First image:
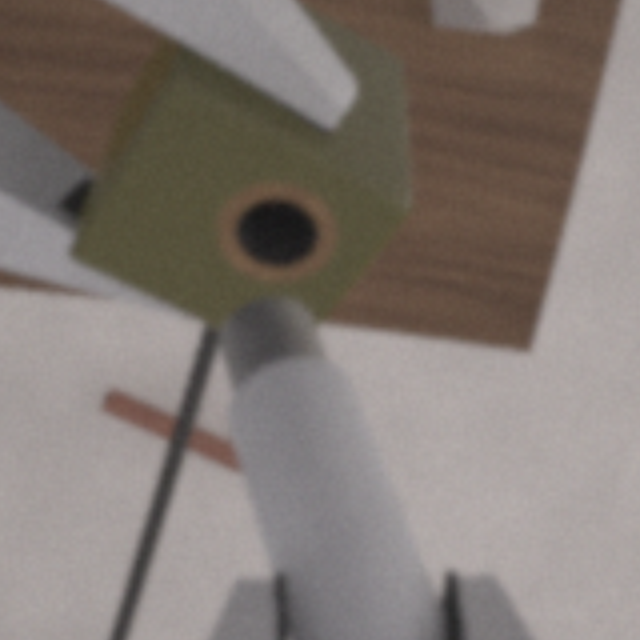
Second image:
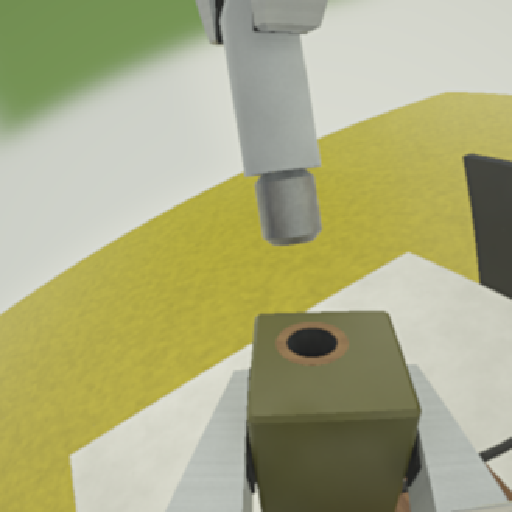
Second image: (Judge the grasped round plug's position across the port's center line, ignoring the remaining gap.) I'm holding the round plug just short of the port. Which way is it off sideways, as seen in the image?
Left.
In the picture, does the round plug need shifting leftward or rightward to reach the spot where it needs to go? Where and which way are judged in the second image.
It needs shifting rightward.
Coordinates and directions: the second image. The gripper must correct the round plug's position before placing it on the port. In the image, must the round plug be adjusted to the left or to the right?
To the right
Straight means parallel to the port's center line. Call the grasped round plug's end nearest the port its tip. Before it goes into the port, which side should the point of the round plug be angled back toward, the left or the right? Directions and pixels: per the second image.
It should be angled back toward the left.
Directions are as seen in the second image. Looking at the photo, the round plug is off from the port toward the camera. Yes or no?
Yes
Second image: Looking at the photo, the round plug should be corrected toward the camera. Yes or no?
No
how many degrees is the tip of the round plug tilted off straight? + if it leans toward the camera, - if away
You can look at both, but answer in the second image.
+15.9°
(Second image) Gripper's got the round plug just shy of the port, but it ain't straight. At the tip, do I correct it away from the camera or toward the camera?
Away
